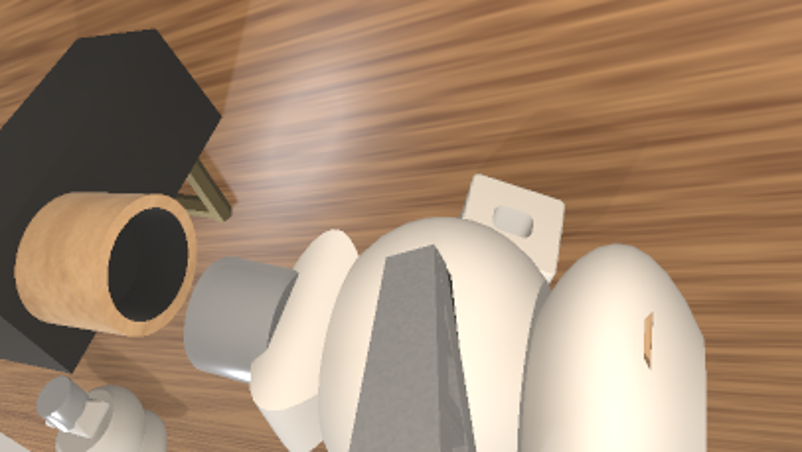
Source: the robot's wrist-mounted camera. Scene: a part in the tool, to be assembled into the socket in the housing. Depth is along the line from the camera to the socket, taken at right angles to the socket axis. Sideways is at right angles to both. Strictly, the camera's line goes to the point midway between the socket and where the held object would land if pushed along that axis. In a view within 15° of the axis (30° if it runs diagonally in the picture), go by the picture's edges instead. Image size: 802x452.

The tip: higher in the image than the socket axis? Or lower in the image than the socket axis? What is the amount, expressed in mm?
lower, 5.7 mm

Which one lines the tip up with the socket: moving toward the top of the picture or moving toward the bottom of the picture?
up

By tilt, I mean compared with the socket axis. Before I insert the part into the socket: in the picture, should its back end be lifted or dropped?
Lifted

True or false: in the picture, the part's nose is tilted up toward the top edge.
True

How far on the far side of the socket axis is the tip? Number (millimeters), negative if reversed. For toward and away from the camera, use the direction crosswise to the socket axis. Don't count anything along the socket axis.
6.8

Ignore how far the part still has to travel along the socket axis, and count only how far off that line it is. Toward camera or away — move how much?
6.8 mm toward the camera.

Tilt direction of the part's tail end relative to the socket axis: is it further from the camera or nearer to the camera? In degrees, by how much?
further, 10 deg

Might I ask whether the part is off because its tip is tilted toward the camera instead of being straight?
Yes
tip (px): [214, 311]
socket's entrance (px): [150, 263]
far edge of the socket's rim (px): [186, 268]
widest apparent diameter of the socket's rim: 116 px
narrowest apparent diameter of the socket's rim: 78 px
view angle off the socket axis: 45 deg

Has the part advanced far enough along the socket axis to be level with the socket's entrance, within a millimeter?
no
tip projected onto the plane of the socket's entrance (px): [173, 305]
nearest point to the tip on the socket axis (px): [191, 267]
